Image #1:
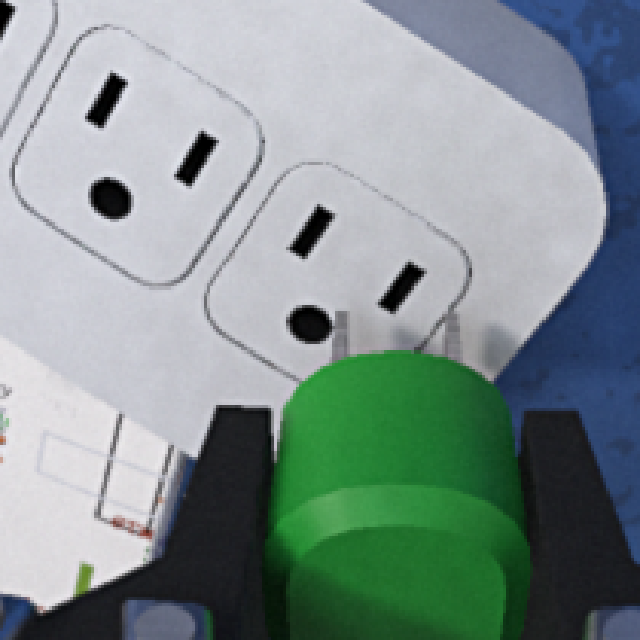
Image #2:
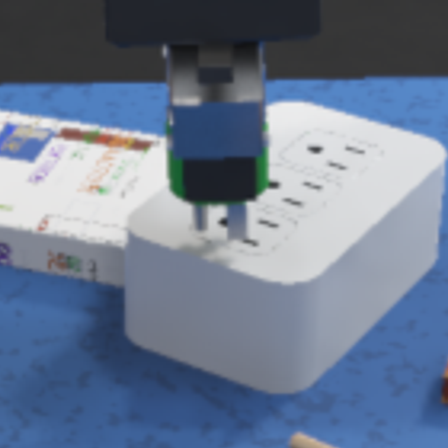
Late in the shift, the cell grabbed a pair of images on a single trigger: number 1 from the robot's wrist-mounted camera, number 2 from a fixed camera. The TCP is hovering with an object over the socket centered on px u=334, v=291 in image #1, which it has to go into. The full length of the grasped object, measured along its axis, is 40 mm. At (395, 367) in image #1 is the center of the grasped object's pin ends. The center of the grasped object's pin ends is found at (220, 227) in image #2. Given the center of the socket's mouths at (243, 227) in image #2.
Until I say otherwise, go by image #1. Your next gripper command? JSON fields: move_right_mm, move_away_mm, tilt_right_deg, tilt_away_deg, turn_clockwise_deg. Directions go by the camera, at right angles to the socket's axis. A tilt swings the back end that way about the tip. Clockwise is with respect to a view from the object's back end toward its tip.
{"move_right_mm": -9.4, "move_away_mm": -5.5, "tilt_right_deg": -7, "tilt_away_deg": -3, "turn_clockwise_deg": 31}
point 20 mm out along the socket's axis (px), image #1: (304, 380)
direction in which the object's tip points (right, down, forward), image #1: [0.01, -0.35, 0.94]
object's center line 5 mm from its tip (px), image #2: (219, 214)
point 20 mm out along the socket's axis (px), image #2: (245, 171)
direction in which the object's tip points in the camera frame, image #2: [0.10, 0.82, 0.56]
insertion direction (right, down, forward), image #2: [0.02, 0.88, 0.48]
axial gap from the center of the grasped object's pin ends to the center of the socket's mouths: 4 mm
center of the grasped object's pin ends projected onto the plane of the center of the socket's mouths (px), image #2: (219, 240)
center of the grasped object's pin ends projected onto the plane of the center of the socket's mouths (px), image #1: (399, 348)
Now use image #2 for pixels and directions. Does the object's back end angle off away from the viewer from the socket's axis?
no
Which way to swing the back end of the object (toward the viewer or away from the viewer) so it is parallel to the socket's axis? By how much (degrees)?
6° away
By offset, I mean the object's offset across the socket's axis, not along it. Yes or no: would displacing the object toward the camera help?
No
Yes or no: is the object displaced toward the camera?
Yes
